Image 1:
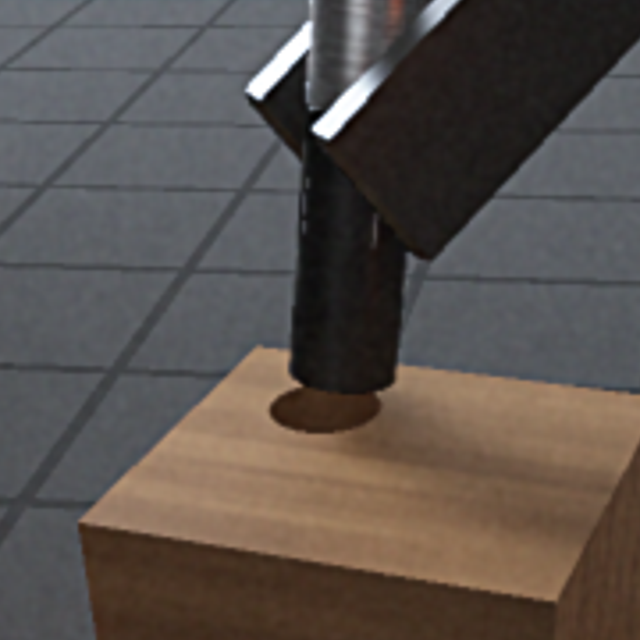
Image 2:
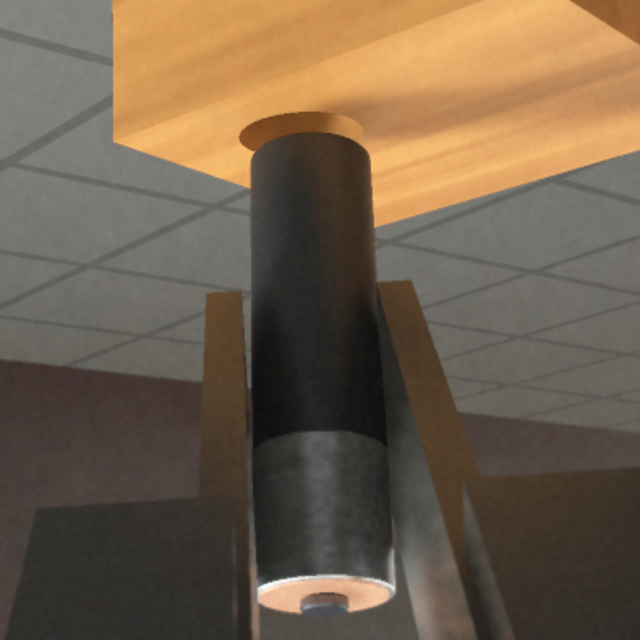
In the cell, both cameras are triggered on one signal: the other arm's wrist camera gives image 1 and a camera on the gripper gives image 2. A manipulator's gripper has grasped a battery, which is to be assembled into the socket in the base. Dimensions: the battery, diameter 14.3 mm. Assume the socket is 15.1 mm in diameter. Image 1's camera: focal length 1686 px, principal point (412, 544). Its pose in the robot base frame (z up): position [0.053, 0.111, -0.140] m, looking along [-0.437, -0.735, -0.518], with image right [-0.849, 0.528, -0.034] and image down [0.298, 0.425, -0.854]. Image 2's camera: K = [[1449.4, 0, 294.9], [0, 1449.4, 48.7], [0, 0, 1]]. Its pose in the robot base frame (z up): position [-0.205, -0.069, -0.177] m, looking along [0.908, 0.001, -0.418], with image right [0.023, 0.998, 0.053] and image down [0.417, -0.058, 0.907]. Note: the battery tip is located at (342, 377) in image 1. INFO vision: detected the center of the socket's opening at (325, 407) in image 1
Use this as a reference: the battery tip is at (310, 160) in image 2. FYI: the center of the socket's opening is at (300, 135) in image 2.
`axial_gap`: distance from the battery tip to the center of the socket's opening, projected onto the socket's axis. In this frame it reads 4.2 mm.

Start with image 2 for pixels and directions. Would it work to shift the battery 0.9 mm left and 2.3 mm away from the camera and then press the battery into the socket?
No. Tilt the battery's rear end 9.4° away from the camera, pivoting on its tip. Then make that move, and slide it straight in.
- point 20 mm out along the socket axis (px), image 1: (315, 266)
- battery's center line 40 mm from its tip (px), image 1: (366, 68)
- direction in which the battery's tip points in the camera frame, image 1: [-0.09, 0.90, 0.42]
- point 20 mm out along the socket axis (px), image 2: (310, 296)
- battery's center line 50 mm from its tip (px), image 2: (324, 598)
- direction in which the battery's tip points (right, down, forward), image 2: [-0.02, -0.83, 0.56]
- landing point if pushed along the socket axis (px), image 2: (308, 127)
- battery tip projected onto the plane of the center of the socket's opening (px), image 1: (343, 405)
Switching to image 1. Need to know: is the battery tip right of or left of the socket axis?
right
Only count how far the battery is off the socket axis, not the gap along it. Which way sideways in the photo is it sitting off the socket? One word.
right
